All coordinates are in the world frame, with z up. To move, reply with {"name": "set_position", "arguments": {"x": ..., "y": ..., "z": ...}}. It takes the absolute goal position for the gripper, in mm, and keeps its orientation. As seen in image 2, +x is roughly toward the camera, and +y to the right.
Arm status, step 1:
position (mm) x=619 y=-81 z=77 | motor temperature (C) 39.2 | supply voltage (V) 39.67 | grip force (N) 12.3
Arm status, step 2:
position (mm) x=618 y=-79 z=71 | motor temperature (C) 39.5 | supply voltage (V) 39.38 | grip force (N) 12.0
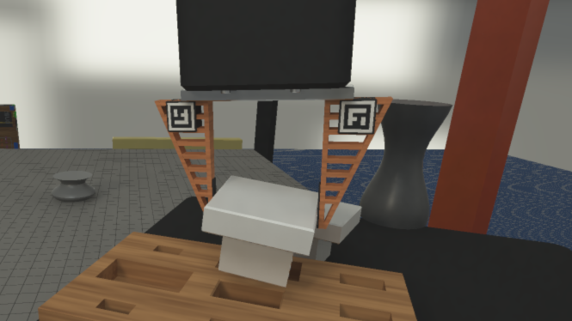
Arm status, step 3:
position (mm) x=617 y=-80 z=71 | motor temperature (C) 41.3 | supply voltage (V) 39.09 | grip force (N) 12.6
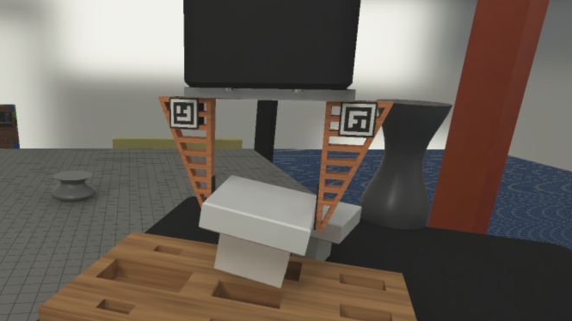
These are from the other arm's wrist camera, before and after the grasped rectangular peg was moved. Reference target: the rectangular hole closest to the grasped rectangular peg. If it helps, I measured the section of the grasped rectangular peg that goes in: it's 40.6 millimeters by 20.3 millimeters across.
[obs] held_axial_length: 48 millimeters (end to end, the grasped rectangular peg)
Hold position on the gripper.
{"name": "set_position", "arguments": {"x": 617, "y": -80, "z": 71}}
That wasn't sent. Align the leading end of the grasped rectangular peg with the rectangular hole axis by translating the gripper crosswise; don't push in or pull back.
{"name": "set_position", "arguments": {"x": 617, "y": -80, "z": 71}}
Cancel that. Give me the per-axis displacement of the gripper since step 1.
x=-2 y=1 z=-6
